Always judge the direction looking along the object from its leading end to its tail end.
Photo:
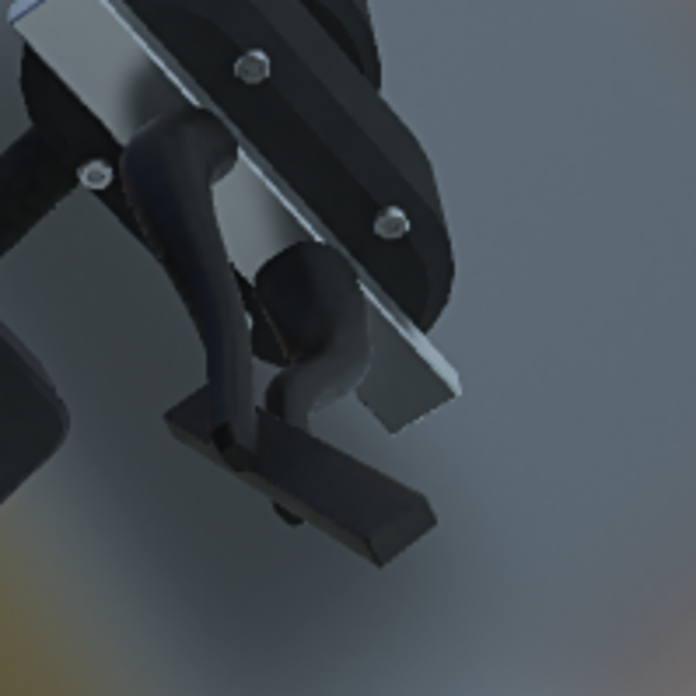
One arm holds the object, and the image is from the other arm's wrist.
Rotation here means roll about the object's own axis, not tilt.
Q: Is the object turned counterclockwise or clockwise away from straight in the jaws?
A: Clockwise

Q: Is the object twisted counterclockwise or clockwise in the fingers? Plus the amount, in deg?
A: Clockwise, 17 deg
